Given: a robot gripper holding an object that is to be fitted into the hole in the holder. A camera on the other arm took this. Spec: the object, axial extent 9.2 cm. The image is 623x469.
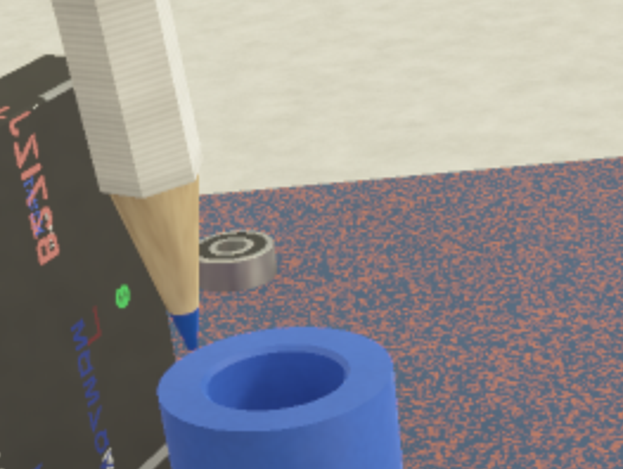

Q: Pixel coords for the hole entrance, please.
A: [275, 376]

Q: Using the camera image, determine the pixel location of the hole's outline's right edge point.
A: [344, 366]

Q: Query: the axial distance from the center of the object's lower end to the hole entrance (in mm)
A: 3 mm

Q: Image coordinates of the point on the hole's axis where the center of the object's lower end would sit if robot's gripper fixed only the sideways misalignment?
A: [271, 348]

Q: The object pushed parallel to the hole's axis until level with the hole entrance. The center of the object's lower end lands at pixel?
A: [197, 376]

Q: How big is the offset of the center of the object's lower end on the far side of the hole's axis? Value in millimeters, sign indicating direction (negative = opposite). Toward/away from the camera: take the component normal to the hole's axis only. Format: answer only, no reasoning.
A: 2

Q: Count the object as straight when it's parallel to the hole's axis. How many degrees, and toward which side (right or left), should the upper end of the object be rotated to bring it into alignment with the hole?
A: 3° to the right

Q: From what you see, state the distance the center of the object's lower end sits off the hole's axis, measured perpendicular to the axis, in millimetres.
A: 7 mm
